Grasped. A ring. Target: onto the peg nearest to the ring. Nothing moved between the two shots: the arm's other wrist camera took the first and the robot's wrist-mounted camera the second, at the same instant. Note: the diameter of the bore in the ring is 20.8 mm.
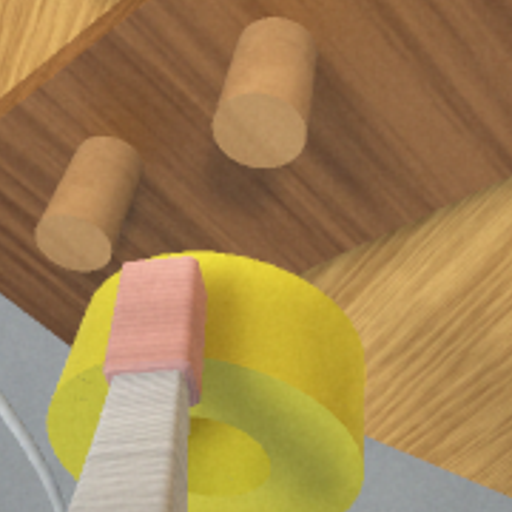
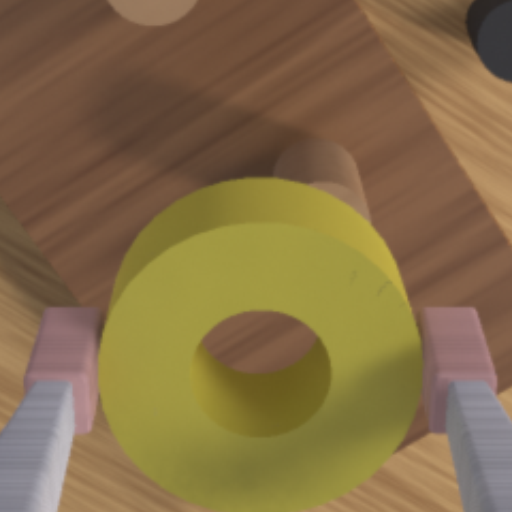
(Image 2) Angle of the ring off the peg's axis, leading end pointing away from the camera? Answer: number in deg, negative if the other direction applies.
-1
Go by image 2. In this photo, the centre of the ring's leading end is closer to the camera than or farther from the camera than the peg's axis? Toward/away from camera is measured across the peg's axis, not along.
Closer
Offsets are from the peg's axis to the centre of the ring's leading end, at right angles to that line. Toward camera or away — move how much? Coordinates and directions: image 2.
2.8 mm away from the camera.
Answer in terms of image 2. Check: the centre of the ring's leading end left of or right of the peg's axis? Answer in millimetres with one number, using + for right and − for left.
-12.6
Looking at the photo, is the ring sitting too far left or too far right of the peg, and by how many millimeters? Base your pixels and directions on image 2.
Too far left, 12.6 mm
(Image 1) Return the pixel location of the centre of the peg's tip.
[258, 131]
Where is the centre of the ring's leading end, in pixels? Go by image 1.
[221, 352]
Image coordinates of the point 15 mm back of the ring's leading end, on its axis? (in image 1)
[206, 432]
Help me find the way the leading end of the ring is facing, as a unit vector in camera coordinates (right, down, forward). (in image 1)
[0.15, -0.57, 0.81]
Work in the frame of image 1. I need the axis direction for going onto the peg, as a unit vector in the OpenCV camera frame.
[0.17, -0.59, 0.79]
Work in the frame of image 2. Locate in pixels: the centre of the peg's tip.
[322, 228]
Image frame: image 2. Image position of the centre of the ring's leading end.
[258, 316]
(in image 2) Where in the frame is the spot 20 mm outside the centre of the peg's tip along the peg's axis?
[328, 267]
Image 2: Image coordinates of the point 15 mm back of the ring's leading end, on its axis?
[260, 360]
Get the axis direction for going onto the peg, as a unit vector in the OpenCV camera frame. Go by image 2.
[0.00, -0.24, 0.97]
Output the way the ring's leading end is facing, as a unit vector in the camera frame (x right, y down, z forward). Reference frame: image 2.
[-0.02, -0.26, 0.96]
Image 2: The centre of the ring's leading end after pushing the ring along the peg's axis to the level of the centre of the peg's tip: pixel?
[258, 219]
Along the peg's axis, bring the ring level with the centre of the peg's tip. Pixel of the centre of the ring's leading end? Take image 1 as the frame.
[258, 179]
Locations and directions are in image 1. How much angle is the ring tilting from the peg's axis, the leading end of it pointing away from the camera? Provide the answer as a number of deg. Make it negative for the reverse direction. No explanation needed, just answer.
1
